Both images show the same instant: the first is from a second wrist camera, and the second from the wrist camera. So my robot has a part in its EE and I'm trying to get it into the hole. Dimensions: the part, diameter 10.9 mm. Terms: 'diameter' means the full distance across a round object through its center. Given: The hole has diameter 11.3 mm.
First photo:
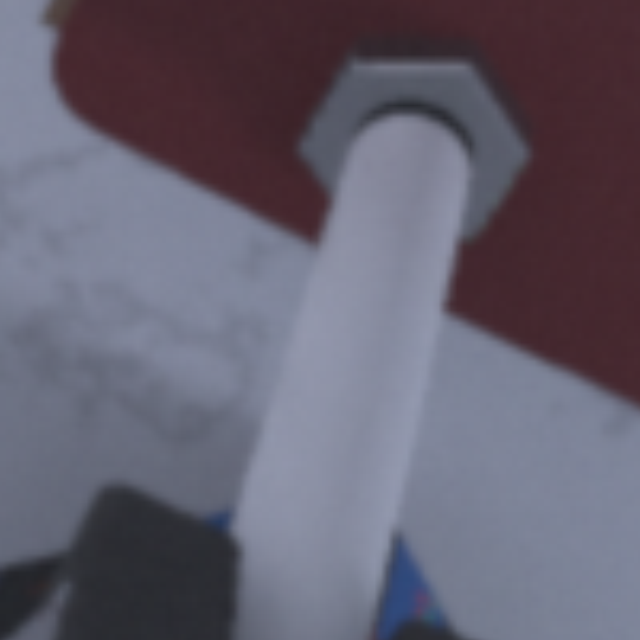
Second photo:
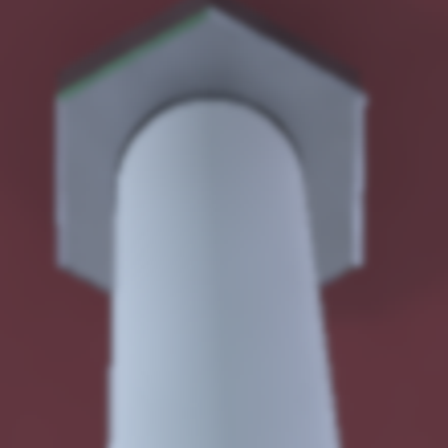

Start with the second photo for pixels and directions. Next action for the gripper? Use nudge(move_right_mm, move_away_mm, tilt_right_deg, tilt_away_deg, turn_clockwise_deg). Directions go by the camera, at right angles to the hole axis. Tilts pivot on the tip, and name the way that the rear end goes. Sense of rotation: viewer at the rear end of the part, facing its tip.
nudge(0.0, 0.2, 0, 0, 0)
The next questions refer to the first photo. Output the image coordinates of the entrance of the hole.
(412, 154)
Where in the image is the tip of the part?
(408, 168)
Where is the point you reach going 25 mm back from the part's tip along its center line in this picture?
(368, 322)
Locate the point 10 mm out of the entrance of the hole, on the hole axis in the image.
(398, 211)
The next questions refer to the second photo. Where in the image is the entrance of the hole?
(209, 183)
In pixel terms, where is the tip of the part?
(210, 191)
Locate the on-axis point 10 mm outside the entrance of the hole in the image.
(212, 234)
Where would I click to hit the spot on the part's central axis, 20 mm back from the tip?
(215, 298)
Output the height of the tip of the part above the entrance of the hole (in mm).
2
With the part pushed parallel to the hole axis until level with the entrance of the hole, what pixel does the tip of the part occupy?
(209, 180)
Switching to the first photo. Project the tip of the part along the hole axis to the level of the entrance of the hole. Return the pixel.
(411, 156)
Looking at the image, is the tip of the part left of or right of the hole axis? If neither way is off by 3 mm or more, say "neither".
neither
